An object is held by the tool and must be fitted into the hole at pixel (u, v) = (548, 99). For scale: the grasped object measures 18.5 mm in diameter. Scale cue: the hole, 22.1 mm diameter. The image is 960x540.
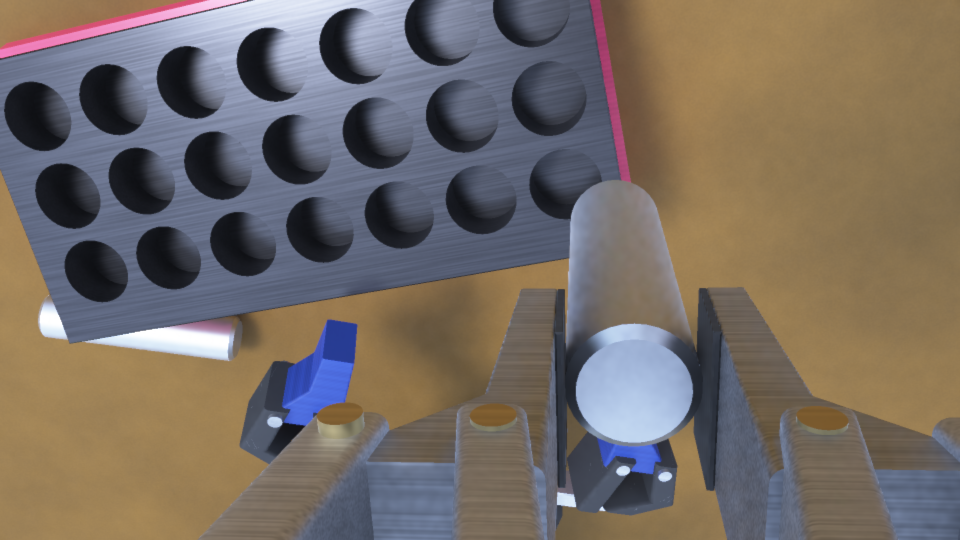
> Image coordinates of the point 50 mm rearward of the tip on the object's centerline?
(624, 311)

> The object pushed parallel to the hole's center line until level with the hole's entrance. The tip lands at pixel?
(605, 138)

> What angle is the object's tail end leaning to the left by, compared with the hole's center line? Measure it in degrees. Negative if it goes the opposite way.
0

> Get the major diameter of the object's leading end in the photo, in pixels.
73 px

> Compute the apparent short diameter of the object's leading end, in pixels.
68 px

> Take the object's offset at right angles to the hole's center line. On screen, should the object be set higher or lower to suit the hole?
higher

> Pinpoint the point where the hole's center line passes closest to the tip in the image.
(535, 165)

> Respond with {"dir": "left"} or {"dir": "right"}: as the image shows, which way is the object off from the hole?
{"dir": "right"}

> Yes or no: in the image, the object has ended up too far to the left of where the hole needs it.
No

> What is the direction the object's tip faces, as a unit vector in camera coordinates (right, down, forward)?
[0.10, -0.34, 0.93]

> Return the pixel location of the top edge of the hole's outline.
(549, 61)

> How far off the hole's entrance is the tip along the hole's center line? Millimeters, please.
Unclear when looking along the axis: roughly 73 to 101 mm. A side view would settle it.

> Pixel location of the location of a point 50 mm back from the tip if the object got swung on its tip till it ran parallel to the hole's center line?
(624, 311)

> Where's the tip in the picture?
(614, 220)
